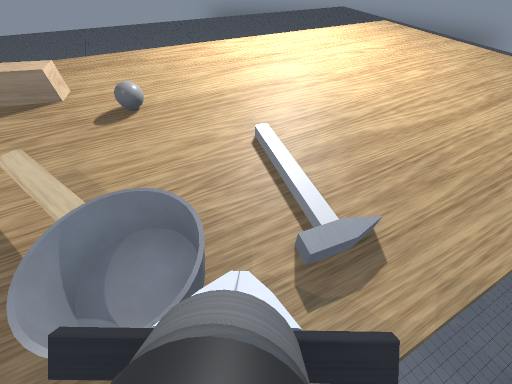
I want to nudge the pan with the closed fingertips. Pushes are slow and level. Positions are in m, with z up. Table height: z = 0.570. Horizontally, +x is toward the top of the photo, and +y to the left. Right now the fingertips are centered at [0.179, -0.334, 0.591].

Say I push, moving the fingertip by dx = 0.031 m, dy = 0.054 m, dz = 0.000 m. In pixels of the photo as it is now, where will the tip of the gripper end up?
[176, 236]

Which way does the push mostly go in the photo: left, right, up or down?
left

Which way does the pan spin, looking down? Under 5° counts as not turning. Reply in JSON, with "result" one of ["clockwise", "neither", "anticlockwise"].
{"result": "anticlockwise"}
